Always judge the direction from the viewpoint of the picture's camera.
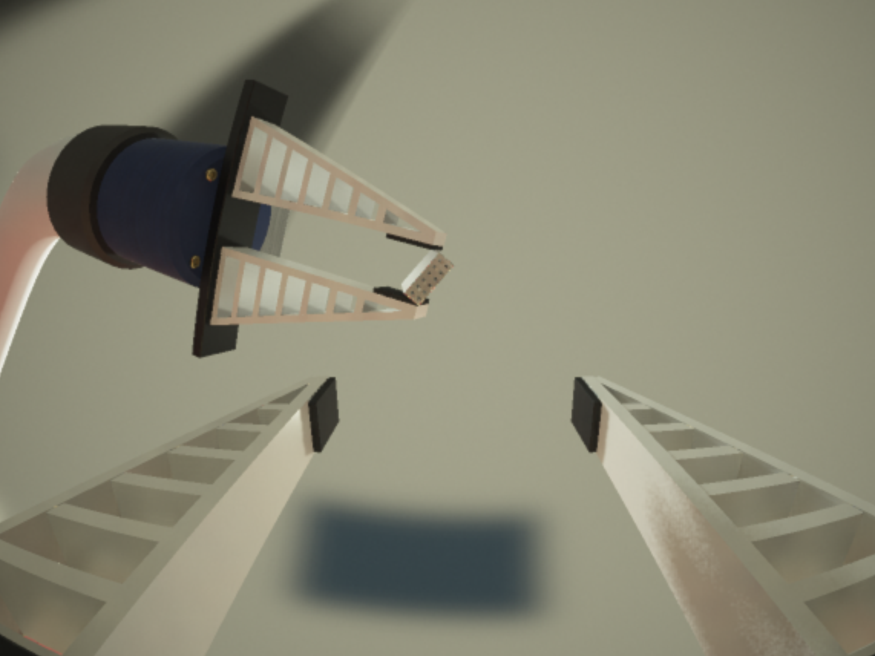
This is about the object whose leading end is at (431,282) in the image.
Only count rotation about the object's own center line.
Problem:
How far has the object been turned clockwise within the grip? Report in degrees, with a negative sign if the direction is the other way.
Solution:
27
